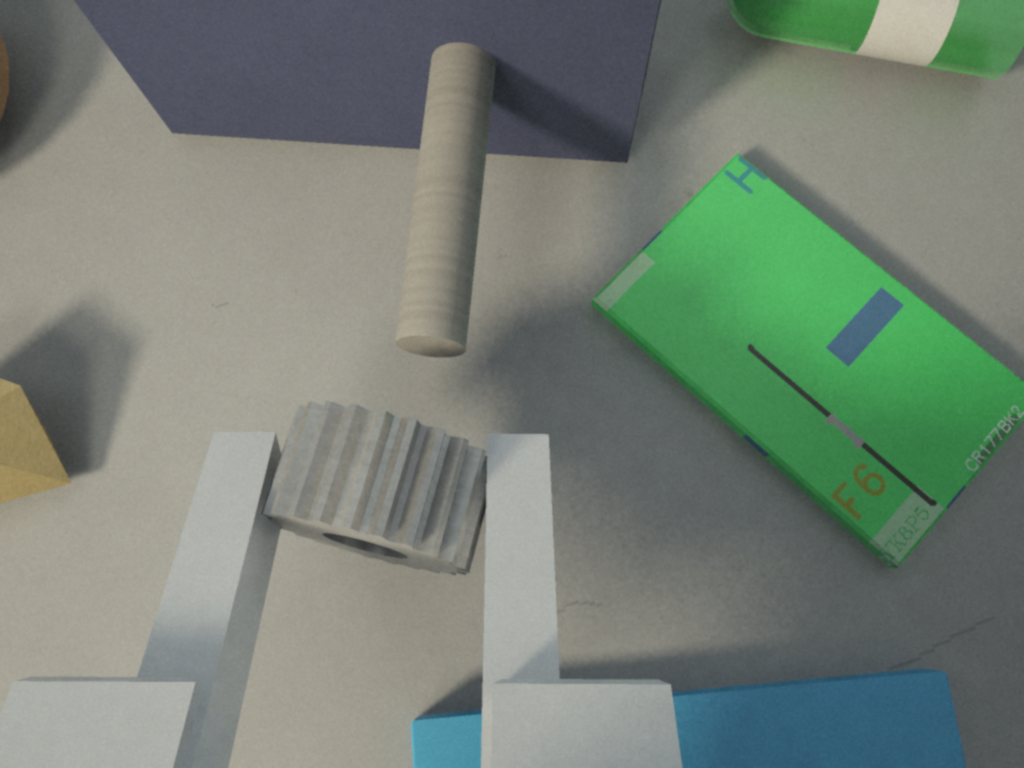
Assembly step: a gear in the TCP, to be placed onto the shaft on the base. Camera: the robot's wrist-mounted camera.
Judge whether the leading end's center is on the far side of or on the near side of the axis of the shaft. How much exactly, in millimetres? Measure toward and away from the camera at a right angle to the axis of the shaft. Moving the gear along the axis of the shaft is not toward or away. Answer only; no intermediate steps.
1 mm to the near side
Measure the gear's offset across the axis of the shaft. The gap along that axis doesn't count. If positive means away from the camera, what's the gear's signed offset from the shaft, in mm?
-1 mm
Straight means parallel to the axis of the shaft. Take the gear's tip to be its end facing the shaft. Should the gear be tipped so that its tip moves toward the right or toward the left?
Its tip should move toward the left.
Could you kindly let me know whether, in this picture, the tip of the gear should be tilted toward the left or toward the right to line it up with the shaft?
The tip should be tilted toward the left.
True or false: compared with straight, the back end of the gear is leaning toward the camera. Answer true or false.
true
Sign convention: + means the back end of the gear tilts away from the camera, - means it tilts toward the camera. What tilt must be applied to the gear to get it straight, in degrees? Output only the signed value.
+2.8
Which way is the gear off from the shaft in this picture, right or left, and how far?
Left, 3 mm
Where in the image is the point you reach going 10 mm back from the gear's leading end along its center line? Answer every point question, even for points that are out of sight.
(375, 512)
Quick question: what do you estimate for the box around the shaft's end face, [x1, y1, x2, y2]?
[395, 335, 465, 357]
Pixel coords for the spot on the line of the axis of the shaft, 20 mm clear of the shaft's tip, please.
(414, 489)
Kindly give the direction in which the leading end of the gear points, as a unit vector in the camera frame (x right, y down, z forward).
[0.24, -0.92, 0.32]
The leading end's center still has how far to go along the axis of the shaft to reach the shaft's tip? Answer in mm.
14 mm
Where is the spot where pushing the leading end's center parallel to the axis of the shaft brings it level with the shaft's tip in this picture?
(409, 342)
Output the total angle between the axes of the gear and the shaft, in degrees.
9.9
